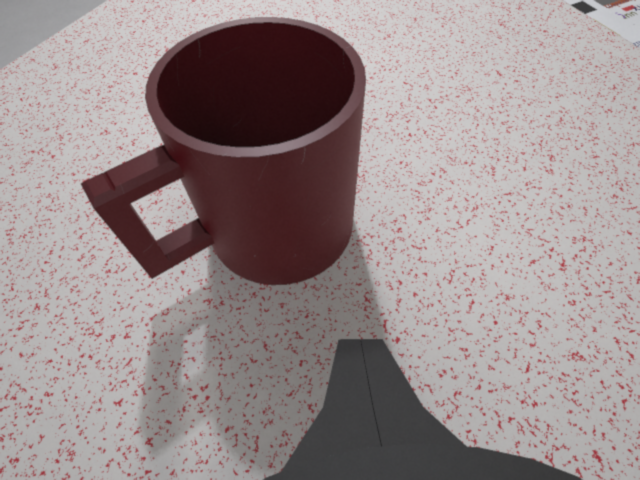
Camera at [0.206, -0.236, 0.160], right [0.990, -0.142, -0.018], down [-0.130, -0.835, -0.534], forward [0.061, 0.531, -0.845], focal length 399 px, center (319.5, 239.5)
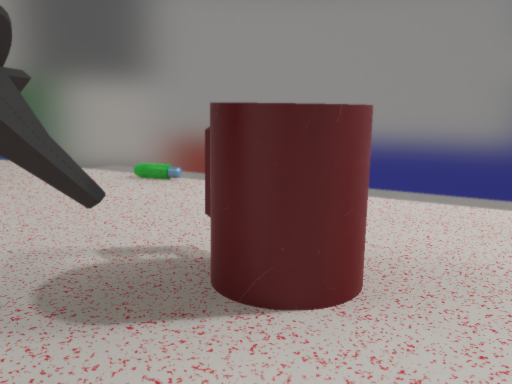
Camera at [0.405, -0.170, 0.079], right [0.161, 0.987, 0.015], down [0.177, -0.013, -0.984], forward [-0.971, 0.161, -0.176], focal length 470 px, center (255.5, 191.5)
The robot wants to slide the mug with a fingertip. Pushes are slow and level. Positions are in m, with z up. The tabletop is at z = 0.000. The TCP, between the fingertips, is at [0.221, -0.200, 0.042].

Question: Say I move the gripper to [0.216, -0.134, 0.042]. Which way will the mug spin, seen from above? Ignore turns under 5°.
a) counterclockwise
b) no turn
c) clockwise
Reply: a

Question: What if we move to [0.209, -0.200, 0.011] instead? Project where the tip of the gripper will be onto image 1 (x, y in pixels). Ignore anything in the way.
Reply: [322, 376]

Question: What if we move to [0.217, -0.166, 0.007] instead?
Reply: [329, 293]

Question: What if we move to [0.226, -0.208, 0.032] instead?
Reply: [377, 376]
